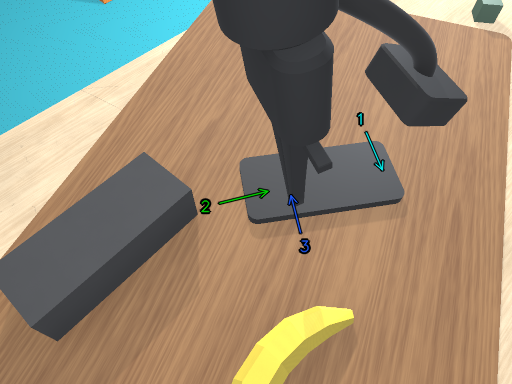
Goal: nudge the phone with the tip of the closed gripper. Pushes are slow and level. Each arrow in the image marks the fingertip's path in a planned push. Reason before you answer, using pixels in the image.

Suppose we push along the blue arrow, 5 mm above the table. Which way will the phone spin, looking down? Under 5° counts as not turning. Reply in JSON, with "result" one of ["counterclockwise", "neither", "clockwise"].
Center of mass: [319, 180]
Path: [300, 232] to [291, 195]
Looking along the push, its line passes 32 mm left of the center of mass.
Pushing on the left turns it clockwise.
Answer: {"result": "clockwise"}
